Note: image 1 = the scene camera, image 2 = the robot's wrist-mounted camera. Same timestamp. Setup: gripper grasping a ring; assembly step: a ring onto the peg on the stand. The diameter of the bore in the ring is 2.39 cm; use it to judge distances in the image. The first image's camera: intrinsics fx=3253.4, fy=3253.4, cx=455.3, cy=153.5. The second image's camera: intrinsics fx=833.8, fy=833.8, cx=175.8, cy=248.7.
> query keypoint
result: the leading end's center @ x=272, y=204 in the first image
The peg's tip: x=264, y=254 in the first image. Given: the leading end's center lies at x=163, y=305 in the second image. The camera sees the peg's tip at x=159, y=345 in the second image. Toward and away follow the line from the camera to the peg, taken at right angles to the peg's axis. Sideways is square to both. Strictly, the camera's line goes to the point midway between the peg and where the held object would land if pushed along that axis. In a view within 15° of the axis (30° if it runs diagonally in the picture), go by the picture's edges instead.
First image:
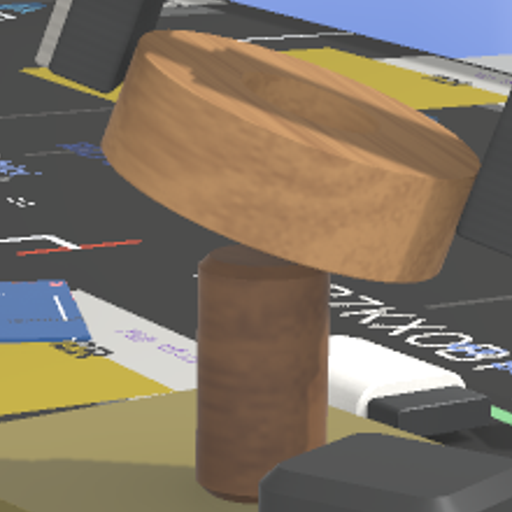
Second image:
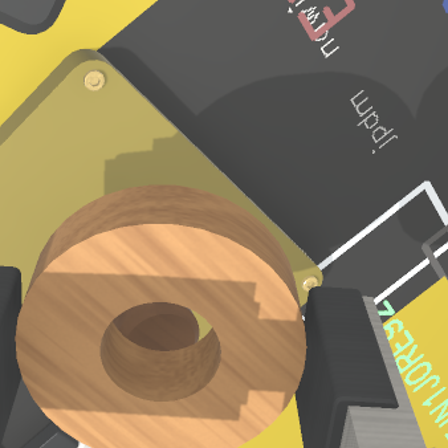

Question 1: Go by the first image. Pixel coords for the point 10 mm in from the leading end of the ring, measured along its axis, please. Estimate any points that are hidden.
x=293, y=147
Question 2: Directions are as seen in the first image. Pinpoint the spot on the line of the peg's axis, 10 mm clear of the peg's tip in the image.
x=265, y=195
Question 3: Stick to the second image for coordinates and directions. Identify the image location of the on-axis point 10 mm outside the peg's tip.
x=172, y=370
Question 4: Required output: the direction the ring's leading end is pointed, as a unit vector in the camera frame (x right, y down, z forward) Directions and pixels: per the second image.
[0.02, -0.47, 0.88]
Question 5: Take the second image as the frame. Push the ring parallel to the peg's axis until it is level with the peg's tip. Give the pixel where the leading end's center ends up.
x=146, y=276
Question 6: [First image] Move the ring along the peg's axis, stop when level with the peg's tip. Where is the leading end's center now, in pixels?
x=270, y=282
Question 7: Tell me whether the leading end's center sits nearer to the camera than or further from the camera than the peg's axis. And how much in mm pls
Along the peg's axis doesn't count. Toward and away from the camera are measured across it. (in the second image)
nearer, 20 mm
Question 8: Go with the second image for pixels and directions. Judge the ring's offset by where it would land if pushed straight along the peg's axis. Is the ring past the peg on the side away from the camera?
No
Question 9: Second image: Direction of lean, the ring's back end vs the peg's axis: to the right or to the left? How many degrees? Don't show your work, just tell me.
left, 17 deg
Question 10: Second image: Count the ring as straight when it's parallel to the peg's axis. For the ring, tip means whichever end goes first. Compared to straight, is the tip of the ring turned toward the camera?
No
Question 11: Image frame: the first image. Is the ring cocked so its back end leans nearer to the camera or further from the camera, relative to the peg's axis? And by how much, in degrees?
nearer, 4 deg
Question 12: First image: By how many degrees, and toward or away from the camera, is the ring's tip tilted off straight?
4 degrees, away from the camera.
